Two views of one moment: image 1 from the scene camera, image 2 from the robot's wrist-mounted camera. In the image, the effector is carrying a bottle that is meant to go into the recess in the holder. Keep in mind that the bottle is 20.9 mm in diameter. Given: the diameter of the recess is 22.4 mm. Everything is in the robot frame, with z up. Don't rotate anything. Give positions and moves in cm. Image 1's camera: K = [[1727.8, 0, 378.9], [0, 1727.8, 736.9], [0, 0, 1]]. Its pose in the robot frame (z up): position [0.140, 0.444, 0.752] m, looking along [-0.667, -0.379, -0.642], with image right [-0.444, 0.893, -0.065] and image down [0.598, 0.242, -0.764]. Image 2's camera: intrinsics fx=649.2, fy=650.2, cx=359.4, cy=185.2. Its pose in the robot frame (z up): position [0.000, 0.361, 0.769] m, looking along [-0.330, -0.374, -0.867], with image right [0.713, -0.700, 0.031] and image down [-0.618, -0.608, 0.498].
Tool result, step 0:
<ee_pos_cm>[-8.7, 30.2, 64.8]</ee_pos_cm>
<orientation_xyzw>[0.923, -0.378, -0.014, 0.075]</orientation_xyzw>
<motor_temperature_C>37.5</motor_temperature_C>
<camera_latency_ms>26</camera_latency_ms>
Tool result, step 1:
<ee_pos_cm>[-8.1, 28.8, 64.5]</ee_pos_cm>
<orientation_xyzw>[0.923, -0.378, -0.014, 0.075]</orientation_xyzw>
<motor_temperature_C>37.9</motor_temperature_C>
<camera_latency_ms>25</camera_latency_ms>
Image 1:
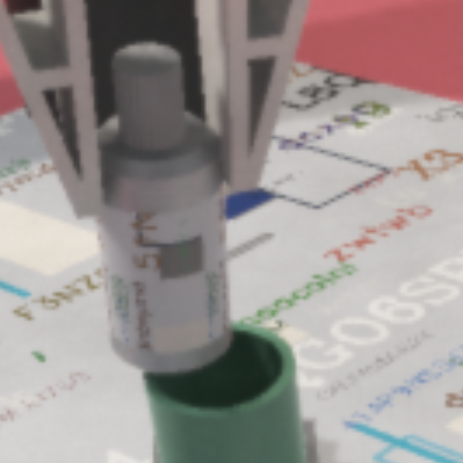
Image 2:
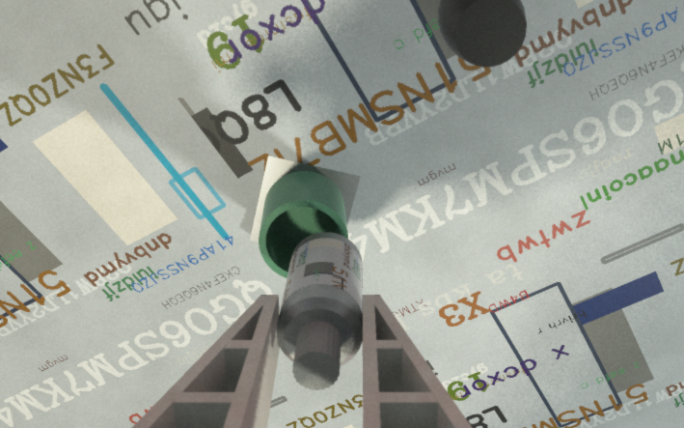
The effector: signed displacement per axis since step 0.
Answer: [0.6, -1.4, -0.3]

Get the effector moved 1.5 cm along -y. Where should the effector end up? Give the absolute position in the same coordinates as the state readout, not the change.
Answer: [-8.1, 27.3, 64.5]

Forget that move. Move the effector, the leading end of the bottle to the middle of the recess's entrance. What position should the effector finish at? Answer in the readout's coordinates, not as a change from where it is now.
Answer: [-8.3, 29.6, 64.1]
